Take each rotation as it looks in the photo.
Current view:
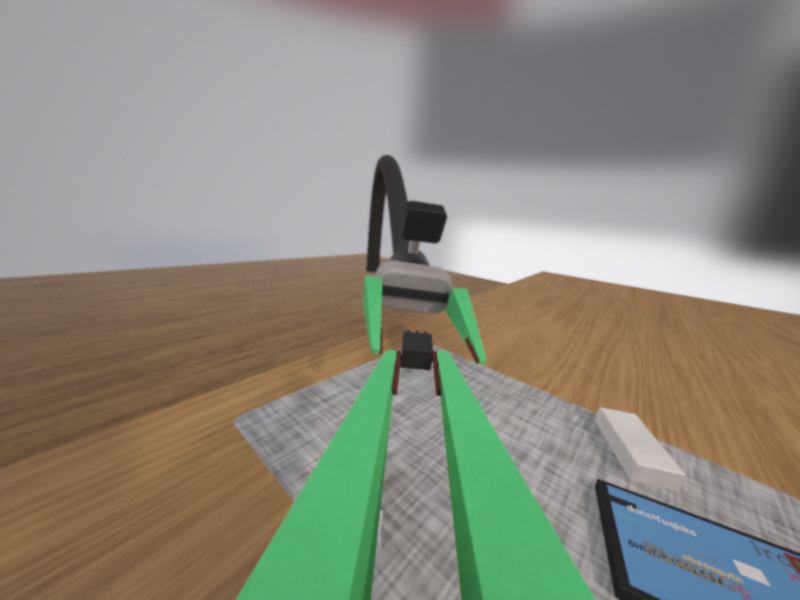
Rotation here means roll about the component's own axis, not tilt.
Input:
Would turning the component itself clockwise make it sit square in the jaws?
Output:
no
